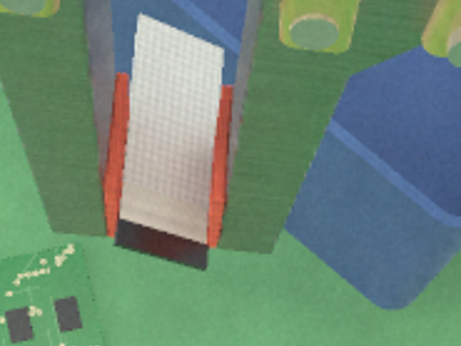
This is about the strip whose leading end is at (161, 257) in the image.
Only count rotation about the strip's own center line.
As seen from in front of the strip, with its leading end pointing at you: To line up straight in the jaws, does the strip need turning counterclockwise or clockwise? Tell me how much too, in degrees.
counterclockwise, 25 deg

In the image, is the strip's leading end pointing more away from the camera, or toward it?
toward
